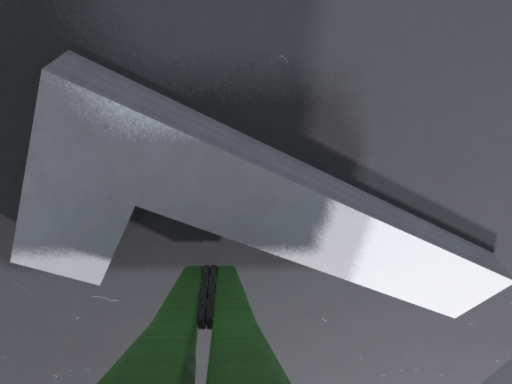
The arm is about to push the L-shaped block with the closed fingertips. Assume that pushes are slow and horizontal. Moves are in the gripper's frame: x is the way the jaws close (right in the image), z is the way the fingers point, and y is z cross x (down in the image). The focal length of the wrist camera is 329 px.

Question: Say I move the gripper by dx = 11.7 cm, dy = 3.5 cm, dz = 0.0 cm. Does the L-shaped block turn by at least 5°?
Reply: No.
